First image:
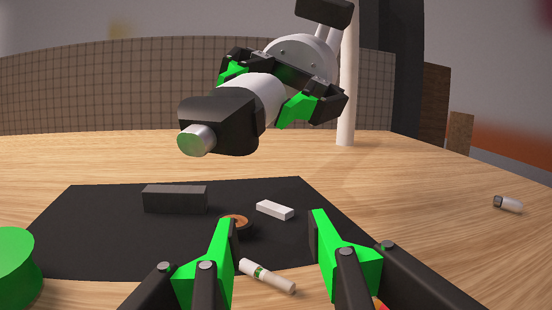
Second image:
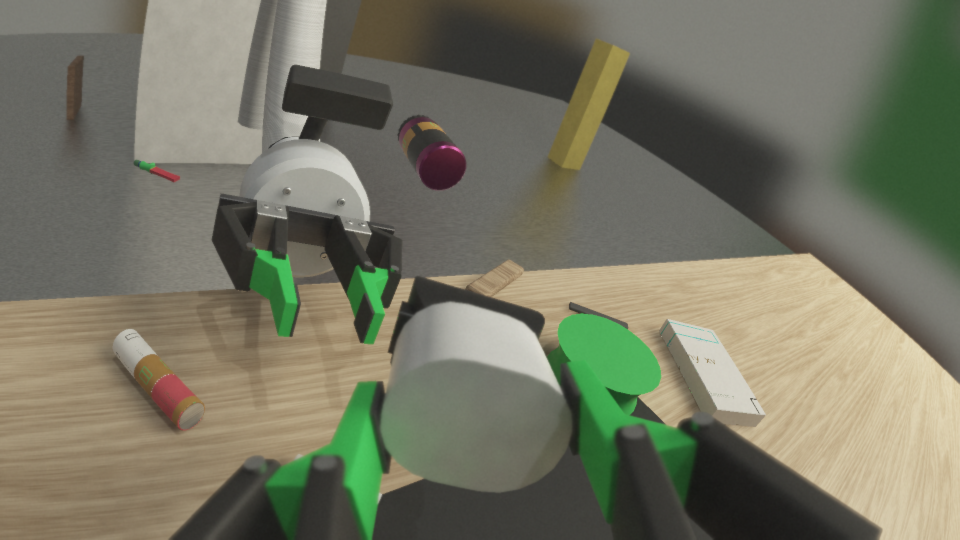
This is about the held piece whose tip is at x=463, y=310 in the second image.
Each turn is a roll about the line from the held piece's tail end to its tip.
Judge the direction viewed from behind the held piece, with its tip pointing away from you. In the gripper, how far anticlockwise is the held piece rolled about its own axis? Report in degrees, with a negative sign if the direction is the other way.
-23
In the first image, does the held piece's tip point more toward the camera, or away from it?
Toward
